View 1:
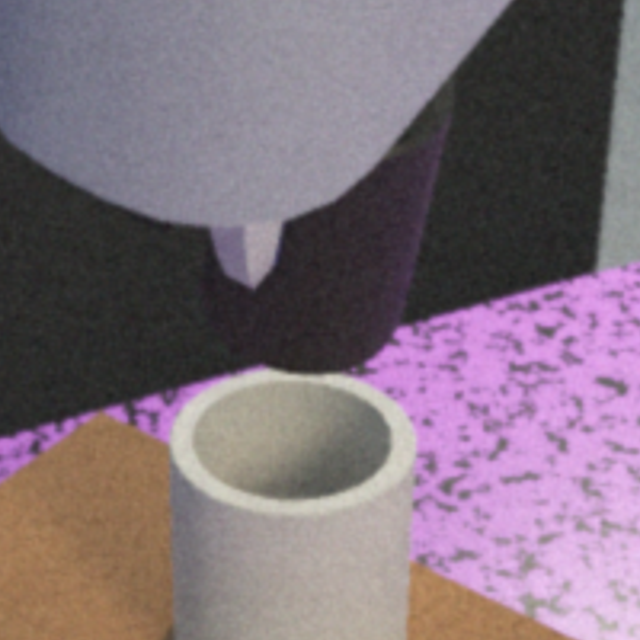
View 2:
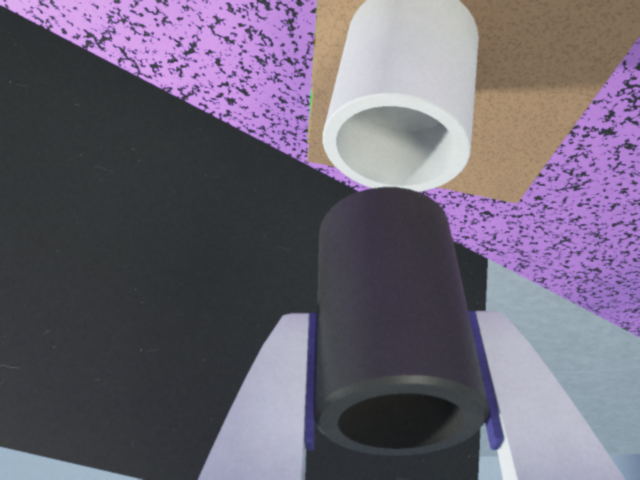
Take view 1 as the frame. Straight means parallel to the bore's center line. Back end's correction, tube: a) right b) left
b
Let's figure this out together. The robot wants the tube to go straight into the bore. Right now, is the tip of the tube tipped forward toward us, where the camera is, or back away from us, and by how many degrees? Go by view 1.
Back away from us, 16 degrees.
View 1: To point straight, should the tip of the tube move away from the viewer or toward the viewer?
toward
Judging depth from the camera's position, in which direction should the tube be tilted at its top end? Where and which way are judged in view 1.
Away from the camera's position
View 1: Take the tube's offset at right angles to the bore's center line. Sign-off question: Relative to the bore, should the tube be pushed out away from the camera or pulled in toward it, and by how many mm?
Out away from the camera, 2 mm
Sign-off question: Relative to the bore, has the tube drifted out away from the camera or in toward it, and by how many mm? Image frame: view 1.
In toward the camera, 2 mm
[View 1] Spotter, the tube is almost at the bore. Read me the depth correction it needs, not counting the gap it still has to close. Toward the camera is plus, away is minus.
-2 mm
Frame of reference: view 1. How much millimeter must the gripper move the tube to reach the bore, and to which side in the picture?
1 mm to the left
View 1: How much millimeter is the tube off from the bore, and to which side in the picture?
1 mm to the right
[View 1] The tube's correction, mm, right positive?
-1 mm
